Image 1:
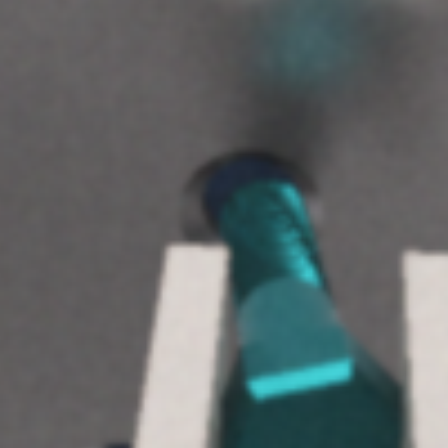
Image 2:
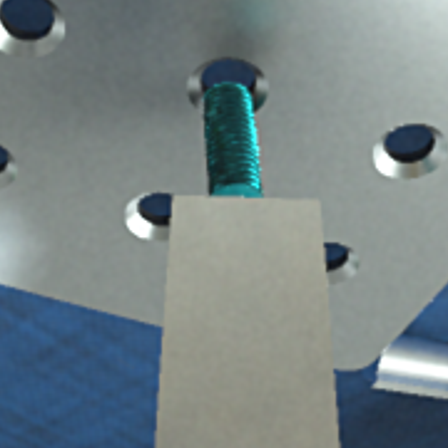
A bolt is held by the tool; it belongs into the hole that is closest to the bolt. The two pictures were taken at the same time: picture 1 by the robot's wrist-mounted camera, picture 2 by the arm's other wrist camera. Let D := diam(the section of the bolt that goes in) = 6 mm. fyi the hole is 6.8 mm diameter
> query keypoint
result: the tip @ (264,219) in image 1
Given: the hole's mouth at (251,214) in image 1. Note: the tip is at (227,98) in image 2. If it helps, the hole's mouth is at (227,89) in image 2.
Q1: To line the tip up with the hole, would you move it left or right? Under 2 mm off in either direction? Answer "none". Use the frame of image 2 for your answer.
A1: none

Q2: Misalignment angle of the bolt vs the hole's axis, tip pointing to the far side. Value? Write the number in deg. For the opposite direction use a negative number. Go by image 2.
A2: -7

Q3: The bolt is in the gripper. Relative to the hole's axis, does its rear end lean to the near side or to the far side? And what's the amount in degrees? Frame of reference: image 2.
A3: Far side, 7°

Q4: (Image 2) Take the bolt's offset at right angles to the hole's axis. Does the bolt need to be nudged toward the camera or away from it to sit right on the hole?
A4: Toward it

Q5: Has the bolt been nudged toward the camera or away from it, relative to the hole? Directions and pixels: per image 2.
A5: Away from it

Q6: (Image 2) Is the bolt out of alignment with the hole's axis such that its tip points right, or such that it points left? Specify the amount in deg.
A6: Left, 5°

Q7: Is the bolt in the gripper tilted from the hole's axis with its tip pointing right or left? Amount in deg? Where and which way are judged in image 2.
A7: Left, 5°

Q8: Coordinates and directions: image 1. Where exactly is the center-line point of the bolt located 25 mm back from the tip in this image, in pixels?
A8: (304,401)

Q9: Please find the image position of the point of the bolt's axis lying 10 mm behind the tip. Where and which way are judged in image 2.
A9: (232,163)

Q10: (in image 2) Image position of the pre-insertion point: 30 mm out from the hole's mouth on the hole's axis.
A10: (223,288)

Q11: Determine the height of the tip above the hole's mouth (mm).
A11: 0.5 mm

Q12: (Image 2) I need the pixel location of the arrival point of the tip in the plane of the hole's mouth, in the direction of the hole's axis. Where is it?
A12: (227,95)

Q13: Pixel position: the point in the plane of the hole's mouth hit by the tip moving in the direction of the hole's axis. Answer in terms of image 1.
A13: (264,215)
